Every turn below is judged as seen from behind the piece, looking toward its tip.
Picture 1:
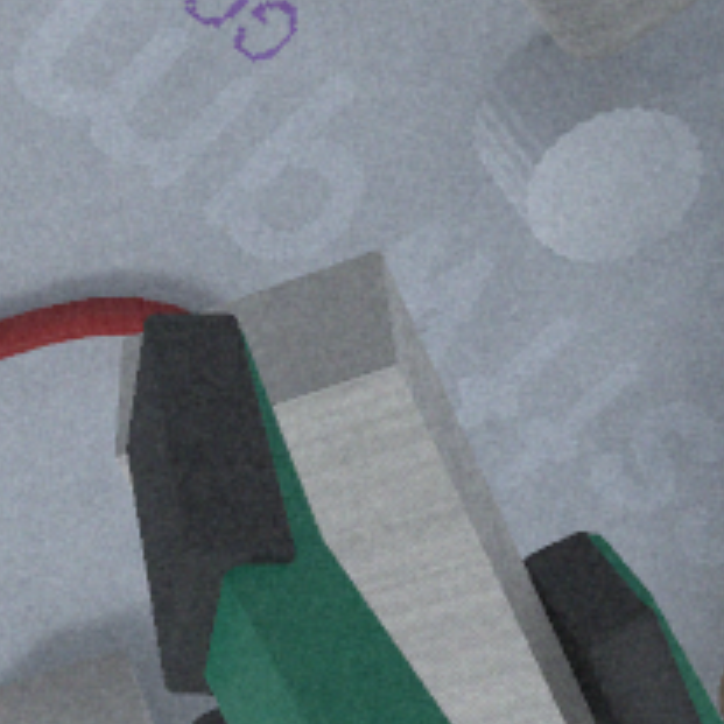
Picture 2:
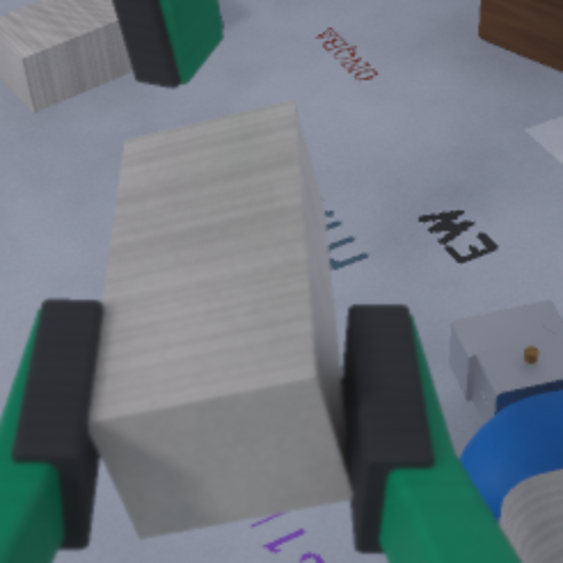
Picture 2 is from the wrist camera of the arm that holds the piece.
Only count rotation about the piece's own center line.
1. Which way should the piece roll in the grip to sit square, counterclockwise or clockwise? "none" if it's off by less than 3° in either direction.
clockwise
